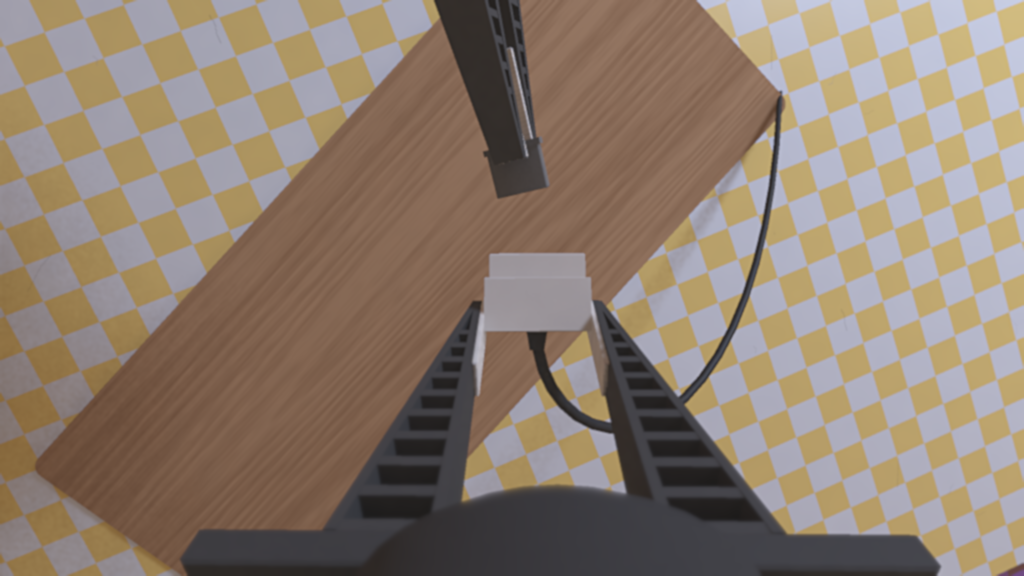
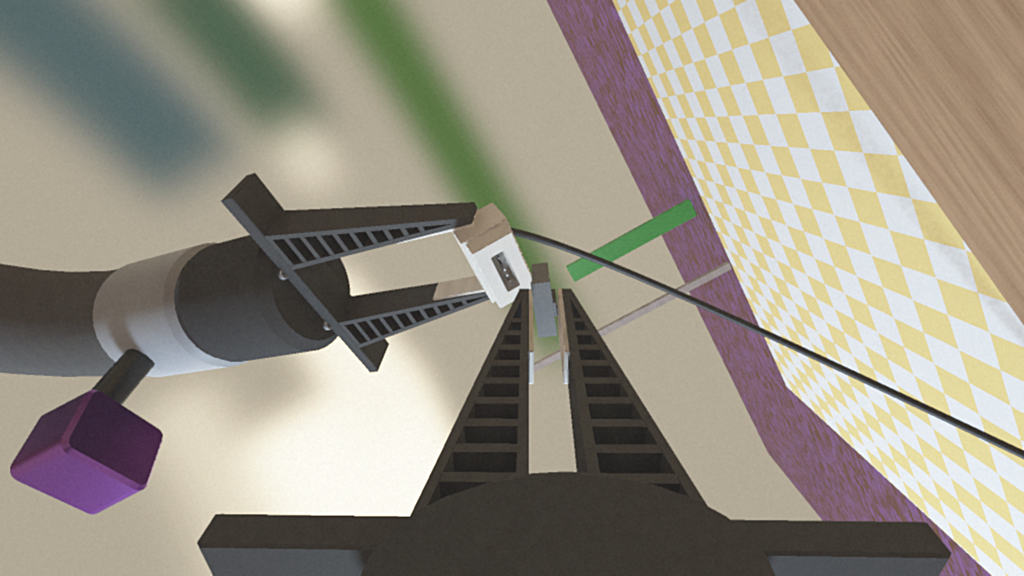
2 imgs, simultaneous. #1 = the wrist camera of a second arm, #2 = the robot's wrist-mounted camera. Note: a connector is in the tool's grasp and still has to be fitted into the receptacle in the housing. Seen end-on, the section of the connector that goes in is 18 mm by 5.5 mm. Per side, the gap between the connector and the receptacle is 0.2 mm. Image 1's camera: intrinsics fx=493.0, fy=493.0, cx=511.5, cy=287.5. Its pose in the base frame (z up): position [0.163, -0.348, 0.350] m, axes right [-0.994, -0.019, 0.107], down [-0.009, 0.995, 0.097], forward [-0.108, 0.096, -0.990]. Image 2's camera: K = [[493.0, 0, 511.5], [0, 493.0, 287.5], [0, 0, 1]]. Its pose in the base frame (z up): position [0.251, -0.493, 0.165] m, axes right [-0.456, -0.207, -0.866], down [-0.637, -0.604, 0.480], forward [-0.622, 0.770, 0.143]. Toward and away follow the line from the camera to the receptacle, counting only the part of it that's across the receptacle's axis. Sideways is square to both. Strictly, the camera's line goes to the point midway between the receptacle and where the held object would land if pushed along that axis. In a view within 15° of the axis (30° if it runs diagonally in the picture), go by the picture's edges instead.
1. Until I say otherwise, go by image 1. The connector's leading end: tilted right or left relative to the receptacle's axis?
Right
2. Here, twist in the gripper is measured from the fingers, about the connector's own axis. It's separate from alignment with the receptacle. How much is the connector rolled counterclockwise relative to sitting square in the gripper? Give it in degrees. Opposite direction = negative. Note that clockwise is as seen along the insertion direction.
+7
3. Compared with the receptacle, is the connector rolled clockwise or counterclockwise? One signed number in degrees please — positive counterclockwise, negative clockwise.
-14
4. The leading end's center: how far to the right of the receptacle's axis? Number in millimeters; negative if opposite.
-4
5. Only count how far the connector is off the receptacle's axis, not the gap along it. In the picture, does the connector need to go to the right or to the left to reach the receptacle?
It needs to go to the right.
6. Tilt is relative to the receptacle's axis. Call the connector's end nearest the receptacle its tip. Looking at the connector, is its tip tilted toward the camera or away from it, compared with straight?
away
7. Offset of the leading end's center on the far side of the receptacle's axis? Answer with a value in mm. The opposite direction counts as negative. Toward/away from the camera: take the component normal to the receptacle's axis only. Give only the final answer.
+7
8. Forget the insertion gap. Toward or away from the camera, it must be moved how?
Toward the camera
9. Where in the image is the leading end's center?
[523, 192]
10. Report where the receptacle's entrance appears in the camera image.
[536, 257]
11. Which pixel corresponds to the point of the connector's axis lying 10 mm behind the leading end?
[516, 163]
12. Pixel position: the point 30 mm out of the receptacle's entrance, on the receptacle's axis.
[536, 167]
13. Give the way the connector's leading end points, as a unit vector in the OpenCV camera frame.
[0.24, 0.94, 0.24]
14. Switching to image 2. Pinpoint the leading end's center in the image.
[542, 286]
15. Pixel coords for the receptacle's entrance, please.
[506, 271]
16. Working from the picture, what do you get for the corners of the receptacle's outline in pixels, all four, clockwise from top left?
[490, 257], [504, 250], [520, 285], [507, 292]
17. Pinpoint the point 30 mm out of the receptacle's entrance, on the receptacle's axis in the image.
[537, 314]
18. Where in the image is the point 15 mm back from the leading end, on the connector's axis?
[543, 308]
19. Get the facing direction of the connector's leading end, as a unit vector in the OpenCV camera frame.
[0.03, -0.46, 0.89]
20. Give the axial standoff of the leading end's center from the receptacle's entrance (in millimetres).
23 mm
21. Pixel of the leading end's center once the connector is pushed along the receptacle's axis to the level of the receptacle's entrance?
[517, 255]
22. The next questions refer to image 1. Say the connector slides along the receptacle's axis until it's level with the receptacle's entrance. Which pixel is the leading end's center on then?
[523, 260]
